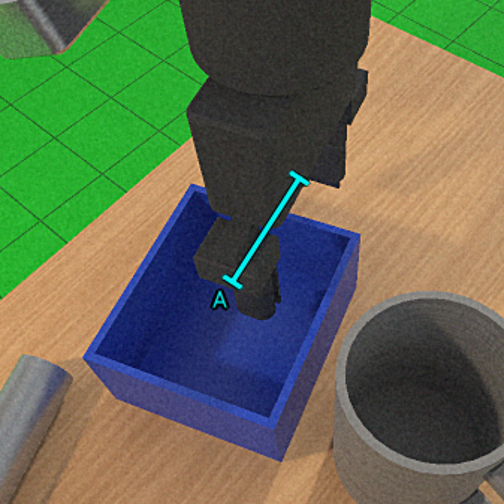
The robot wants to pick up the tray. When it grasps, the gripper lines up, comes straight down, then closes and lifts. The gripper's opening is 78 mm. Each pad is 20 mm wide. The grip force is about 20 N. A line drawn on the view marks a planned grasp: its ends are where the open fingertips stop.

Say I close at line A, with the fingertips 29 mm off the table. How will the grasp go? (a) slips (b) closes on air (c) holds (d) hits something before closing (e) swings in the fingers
c
